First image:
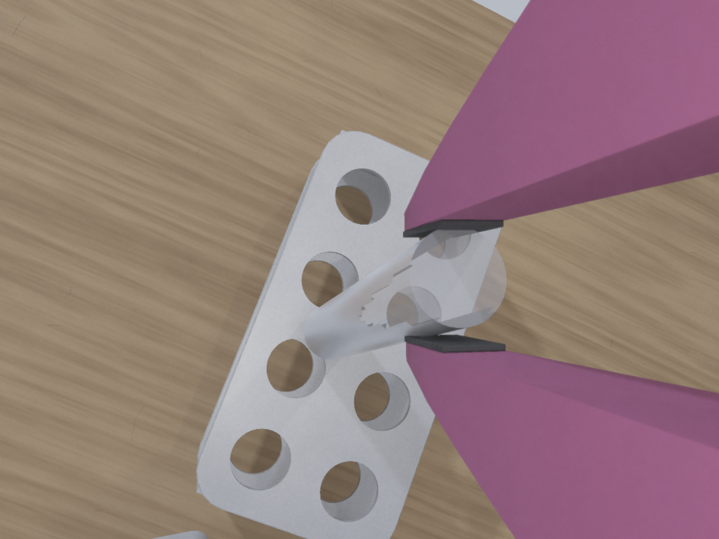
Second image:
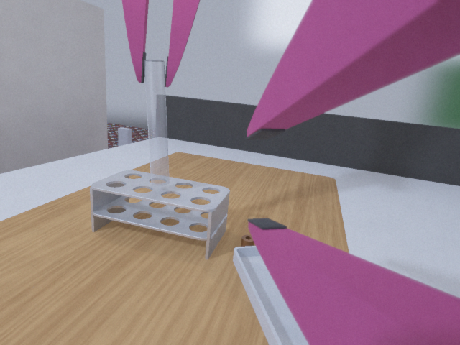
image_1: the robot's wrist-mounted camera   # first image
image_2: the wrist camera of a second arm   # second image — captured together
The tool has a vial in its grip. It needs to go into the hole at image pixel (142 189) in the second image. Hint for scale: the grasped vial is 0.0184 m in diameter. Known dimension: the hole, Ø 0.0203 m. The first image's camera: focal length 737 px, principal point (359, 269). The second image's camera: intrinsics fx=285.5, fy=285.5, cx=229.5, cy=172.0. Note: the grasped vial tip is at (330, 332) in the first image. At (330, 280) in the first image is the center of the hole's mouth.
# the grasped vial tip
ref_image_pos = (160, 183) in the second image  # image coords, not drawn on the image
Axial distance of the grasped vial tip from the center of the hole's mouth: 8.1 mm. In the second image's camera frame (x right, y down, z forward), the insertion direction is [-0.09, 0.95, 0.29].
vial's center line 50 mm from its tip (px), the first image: (366, 317)
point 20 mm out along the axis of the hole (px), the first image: (340, 275)
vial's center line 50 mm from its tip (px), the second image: (158, 135)
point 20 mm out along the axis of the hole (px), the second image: (143, 171)
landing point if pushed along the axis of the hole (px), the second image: (160, 190)
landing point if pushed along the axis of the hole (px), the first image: (326, 332)
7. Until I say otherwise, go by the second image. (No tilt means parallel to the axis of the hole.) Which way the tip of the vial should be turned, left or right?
It should be turned to the left.
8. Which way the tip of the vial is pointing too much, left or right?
It points too much to the right.
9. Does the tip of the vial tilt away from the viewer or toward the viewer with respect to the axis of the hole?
toward
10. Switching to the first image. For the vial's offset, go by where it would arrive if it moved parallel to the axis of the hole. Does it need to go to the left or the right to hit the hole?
right
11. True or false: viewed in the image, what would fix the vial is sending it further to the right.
True
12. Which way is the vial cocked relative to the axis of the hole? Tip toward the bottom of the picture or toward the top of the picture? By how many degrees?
down, 4 degrees
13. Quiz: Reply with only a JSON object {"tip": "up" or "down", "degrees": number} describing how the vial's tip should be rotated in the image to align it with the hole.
{"tip": "up", "degrees": 4}
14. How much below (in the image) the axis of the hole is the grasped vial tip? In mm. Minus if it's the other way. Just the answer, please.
18
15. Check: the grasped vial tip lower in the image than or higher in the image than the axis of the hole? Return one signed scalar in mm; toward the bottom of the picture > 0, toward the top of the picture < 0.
18
